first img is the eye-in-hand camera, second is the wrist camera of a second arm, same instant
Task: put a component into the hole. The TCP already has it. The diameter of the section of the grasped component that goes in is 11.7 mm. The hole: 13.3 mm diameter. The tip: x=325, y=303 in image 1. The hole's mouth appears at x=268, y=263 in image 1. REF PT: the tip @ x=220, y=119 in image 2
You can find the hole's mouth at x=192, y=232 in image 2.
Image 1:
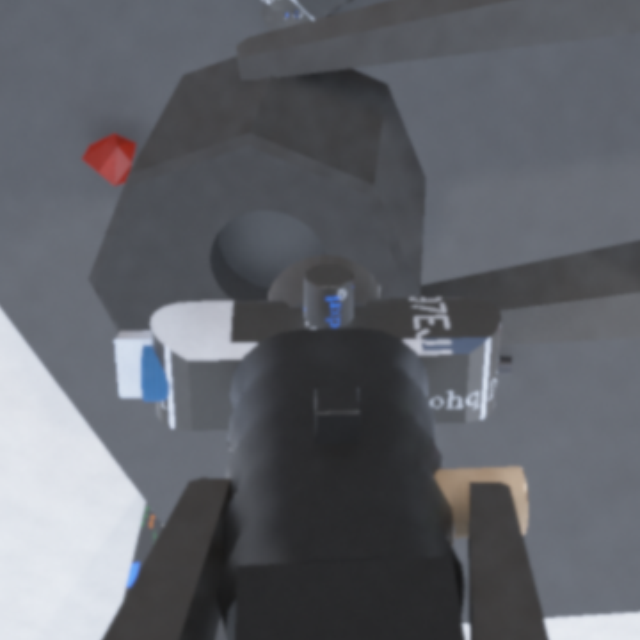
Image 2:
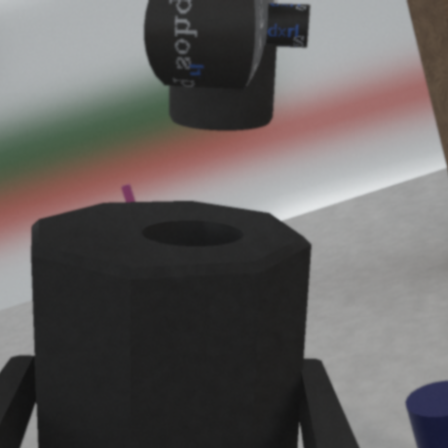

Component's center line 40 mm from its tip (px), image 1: x=342, y=582
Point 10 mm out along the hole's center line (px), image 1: x=256, y=308
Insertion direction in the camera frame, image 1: [0.01, -0.47, 0.88]
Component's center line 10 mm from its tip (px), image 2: x=223, y=27
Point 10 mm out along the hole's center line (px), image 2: x=194, y=156
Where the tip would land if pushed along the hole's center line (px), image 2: x=216, y=251
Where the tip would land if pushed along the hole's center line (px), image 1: x=337, y=232

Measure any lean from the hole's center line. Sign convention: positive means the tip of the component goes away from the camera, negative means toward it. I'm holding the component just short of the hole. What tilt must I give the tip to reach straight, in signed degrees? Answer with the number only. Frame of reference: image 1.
-2

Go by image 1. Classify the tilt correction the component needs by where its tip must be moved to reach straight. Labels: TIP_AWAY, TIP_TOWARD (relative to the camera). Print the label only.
TIP_TOWARD

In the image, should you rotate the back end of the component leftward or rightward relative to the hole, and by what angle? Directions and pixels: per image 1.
Leftward, 7°

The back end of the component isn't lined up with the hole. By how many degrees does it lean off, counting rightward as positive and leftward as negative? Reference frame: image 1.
+7°

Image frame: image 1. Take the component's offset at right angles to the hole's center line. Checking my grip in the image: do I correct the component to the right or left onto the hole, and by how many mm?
Left, 7 mm

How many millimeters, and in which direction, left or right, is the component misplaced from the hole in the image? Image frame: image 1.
7 mm, right

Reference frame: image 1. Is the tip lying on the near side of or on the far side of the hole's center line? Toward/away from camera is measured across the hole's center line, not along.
Near side

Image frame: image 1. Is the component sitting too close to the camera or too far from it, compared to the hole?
Too close
